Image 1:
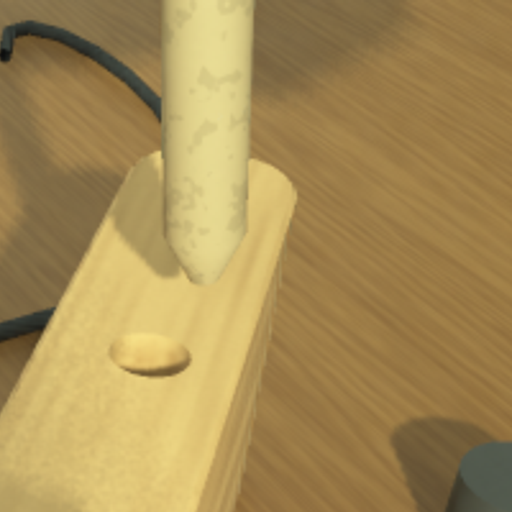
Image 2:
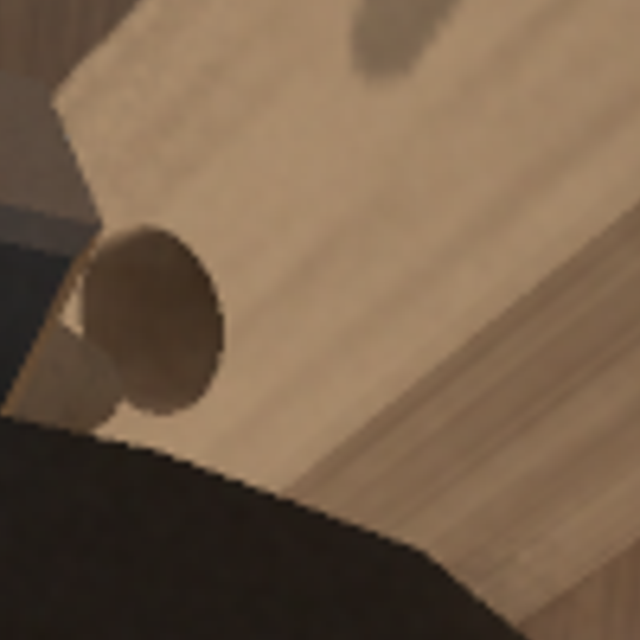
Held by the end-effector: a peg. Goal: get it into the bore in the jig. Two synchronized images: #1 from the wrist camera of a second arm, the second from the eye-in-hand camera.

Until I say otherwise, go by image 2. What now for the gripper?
Tilt the peg's tail end 6 degrees down in the image and 5 degrees closer to the camera, pivoting on its tip. Shift the peg 2.7 mm up in the image and 4.4 mm farther from the camera. Then slide it straight in.
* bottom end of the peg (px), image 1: (204, 278)
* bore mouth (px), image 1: (150, 355)
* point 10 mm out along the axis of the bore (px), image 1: (160, 271)
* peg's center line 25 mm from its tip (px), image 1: (206, 35)
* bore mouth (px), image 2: (149, 319)
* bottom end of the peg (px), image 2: (98, 386)
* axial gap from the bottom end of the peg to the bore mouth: 8.7 mm
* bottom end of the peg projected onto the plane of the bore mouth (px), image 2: (229, 366)
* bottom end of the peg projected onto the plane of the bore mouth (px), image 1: (192, 350)
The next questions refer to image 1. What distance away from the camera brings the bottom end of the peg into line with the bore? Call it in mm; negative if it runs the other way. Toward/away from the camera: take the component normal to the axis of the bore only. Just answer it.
-2.3
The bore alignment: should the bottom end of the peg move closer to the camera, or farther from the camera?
closer
